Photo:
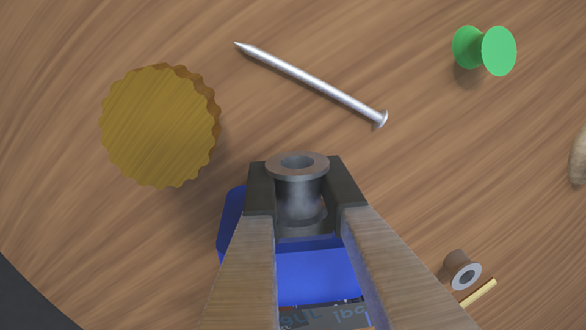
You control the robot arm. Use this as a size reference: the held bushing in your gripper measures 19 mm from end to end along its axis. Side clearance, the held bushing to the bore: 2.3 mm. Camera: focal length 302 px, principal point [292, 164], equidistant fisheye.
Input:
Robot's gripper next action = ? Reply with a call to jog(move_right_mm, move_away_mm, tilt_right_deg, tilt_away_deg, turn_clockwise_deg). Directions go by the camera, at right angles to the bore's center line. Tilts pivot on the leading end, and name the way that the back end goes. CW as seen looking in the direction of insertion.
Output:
jog(-1.0, -0.4, 0, 0, 0)

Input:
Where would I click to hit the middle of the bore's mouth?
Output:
[296, 208]

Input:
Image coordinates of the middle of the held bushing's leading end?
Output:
[299, 207]

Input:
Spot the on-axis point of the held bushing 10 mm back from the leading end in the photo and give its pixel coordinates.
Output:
[298, 184]

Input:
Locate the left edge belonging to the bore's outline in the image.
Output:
[268, 210]

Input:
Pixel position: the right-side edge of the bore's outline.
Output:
[324, 207]

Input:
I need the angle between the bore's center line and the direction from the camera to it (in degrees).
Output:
58

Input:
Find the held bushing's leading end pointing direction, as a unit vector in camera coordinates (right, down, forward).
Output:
[0.04, 0.92, 0.39]

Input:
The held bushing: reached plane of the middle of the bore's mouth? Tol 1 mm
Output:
Yes

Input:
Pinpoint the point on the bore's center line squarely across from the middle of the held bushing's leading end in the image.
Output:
[296, 208]

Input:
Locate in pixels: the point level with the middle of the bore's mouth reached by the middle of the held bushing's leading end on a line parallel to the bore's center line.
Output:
[299, 208]
